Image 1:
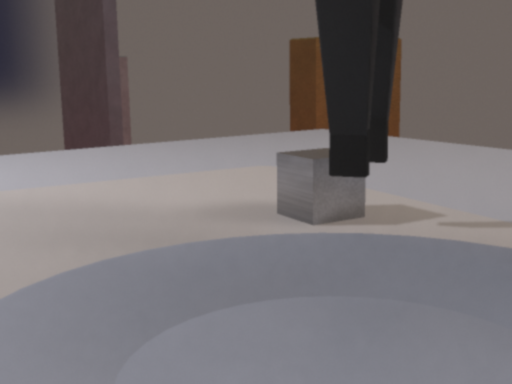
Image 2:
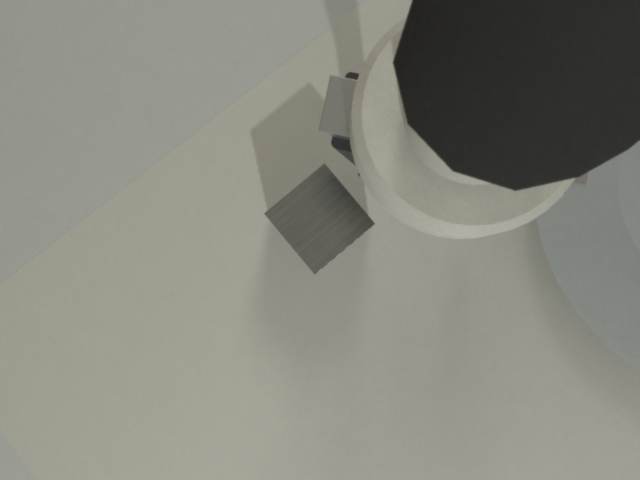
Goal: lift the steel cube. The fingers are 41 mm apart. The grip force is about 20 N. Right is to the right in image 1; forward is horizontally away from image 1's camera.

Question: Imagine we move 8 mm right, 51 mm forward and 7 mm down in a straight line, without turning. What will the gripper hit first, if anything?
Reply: The steel cube
